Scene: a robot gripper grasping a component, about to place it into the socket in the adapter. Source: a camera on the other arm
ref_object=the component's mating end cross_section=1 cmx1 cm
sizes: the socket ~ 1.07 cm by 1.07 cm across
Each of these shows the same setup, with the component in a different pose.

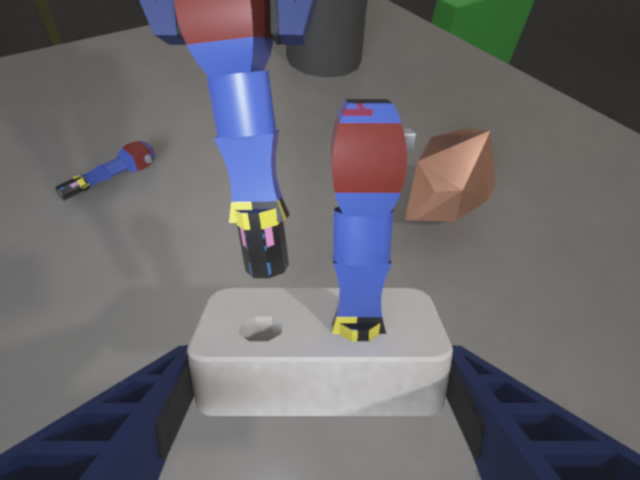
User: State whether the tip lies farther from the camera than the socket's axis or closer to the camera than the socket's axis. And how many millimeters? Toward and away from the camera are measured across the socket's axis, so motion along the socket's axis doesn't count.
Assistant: Farther, 3 mm

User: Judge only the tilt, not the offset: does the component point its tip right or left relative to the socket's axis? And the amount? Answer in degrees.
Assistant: Right, 5°

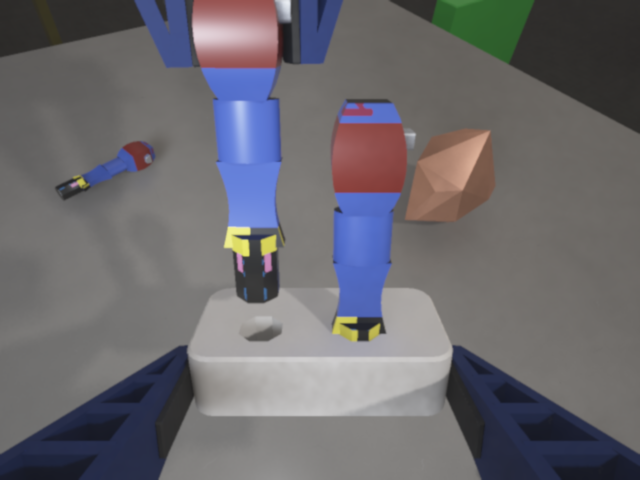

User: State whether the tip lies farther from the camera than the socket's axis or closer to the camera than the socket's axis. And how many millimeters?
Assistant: 0 mm

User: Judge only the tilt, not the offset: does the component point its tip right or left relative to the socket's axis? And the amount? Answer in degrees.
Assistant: 0°

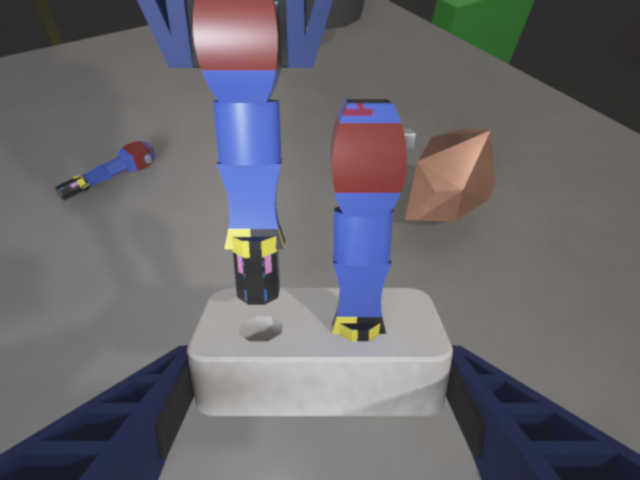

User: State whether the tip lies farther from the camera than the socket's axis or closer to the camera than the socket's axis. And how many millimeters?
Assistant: 0 mm

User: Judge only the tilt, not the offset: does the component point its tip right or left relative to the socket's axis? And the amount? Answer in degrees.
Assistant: 0°

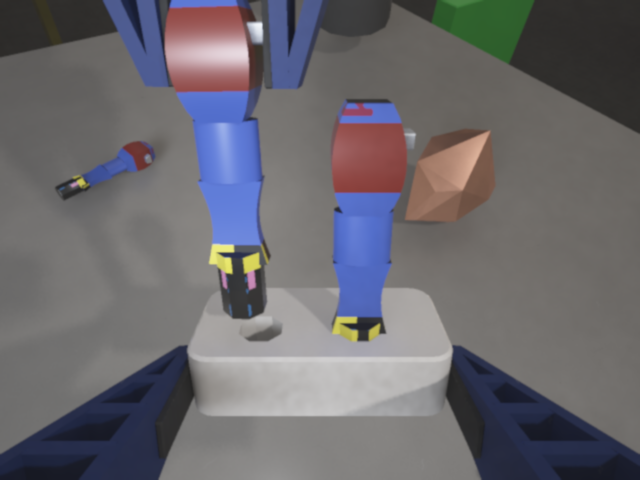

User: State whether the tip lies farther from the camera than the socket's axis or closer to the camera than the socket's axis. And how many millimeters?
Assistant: 0 mm

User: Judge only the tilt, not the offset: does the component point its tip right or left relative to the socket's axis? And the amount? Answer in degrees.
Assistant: Right, 1°

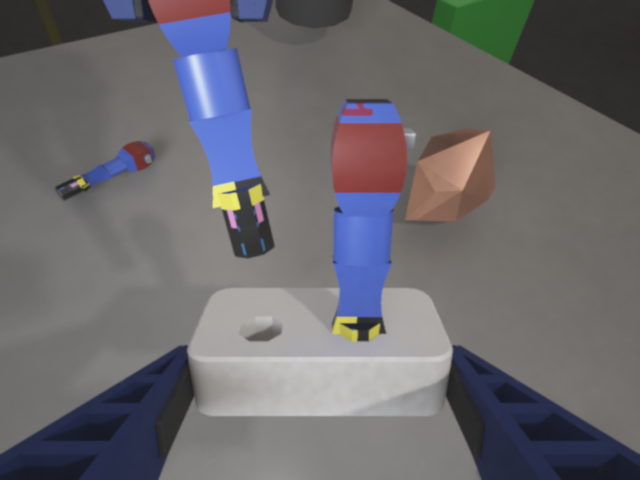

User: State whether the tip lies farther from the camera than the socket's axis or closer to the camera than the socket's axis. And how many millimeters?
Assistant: Farther, 6 mm

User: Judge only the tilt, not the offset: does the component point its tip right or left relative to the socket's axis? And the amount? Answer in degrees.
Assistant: Right, 10°

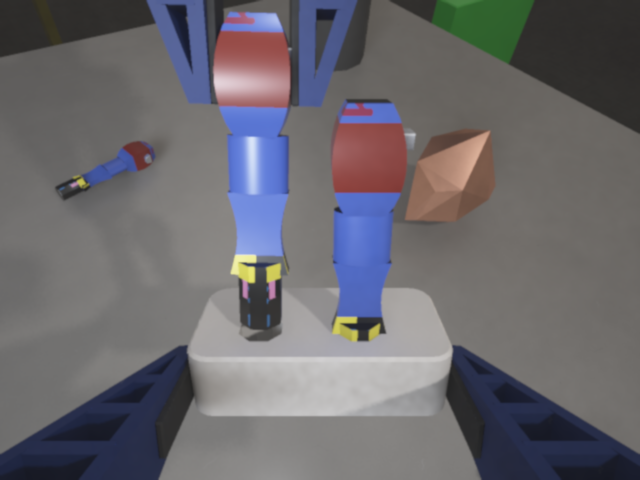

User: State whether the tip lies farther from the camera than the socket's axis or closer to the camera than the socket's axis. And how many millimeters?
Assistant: 0 mm

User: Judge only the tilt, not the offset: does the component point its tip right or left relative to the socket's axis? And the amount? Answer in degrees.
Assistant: Left, 2°

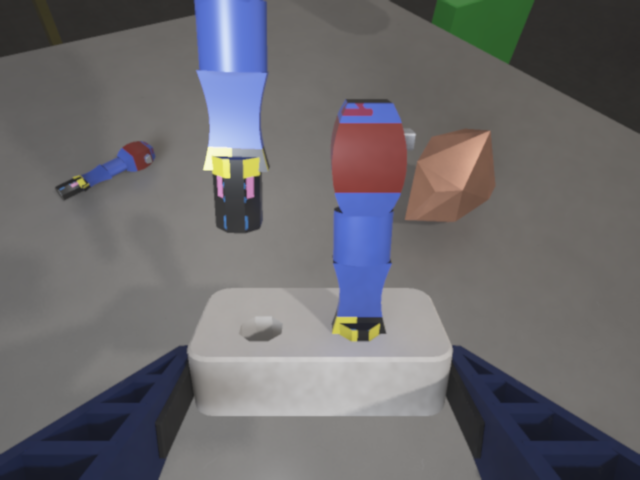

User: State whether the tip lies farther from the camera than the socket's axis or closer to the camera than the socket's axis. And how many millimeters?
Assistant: Farther, 1 mm

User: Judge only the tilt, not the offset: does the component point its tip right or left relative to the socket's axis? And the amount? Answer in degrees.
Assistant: Left, 2°
